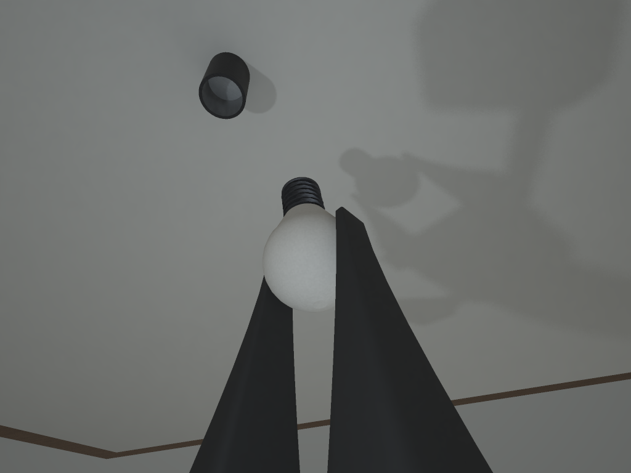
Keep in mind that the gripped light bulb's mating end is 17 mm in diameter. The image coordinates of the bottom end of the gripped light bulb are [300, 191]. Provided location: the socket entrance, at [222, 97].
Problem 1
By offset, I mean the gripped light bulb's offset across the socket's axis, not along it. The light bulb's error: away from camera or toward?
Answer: Away from the camera.
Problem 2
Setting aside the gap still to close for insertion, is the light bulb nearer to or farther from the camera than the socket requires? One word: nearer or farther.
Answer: farther
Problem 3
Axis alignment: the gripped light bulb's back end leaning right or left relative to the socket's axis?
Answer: right
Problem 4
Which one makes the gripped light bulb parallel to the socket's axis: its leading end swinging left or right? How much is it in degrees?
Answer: right, 4.3°
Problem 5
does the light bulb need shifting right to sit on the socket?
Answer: no
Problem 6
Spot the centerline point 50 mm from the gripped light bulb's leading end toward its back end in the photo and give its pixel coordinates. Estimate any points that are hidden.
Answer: [317, 291]
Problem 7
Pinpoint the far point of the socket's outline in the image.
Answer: [222, 115]
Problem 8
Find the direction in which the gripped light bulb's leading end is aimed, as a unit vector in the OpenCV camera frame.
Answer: [-0.13, -0.74, 0.66]
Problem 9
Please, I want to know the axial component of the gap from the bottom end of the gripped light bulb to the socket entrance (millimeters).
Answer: 38 mm
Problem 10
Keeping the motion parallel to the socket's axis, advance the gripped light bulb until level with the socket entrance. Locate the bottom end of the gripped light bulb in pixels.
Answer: [297, 145]
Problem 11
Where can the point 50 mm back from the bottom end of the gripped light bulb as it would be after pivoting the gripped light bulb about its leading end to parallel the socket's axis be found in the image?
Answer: [306, 290]
